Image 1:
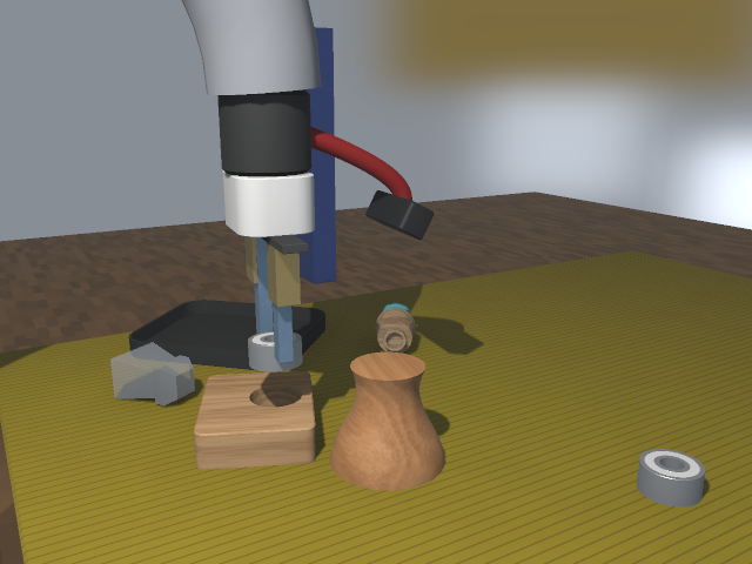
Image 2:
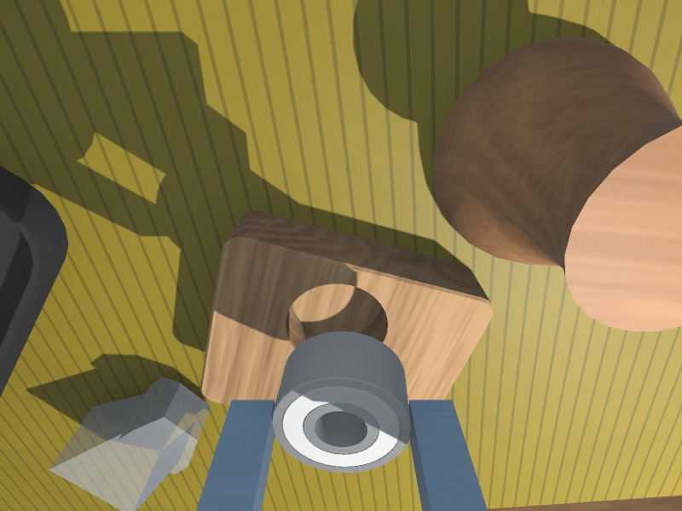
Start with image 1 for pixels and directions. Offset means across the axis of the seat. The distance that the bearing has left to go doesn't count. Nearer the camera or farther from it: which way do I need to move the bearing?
Farther from it.

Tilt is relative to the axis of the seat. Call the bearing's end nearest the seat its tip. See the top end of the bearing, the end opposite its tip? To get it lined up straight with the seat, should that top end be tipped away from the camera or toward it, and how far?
Toward the camera, 3 degrees.

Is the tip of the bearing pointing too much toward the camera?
Yes

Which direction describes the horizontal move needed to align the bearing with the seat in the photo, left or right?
Left

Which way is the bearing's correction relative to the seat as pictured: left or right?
Left

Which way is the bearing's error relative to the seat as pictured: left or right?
Right
